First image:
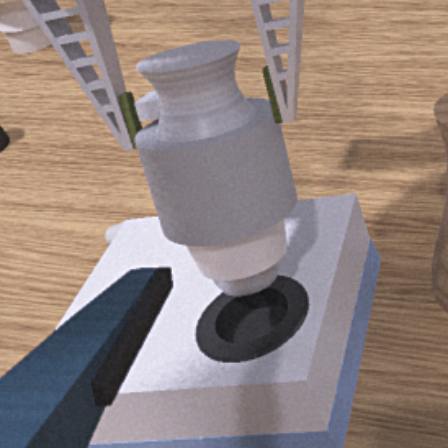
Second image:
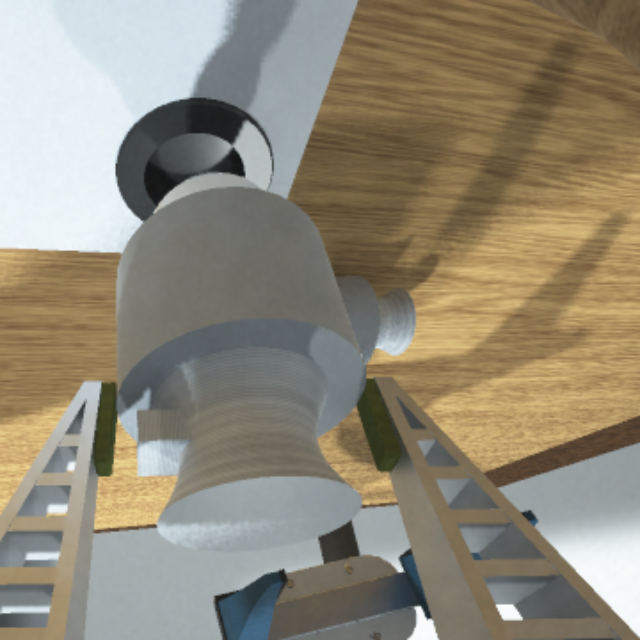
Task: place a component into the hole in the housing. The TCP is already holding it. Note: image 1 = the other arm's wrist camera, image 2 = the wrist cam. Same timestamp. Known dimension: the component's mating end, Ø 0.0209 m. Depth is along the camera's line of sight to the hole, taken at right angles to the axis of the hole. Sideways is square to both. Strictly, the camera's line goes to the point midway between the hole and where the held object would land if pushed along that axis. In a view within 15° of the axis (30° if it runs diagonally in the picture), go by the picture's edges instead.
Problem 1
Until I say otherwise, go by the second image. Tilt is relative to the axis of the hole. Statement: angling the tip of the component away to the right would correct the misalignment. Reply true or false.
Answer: true

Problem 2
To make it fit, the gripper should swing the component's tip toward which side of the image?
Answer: Right

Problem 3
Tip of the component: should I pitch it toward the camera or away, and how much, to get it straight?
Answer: Toward, 9.9°

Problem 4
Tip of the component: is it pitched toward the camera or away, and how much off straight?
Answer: Away, 9.9°

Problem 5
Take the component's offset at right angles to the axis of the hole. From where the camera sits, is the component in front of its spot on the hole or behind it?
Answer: in front

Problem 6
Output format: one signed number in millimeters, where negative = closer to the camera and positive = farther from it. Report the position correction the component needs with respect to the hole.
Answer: 2
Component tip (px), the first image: [249, 280]
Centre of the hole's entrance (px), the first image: [251, 314]
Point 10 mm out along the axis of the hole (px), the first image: [241, 291]
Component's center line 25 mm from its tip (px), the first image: [230, 208]
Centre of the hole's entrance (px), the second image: [194, 180]
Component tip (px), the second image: [208, 209]
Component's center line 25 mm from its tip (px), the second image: [220, 288]
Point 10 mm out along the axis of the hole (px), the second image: [195, 212]
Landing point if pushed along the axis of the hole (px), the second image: [206, 170]
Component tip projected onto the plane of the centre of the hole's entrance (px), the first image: [261, 307]

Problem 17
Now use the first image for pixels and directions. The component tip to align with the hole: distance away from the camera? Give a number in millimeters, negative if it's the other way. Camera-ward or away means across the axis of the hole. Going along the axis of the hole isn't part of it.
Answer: -1
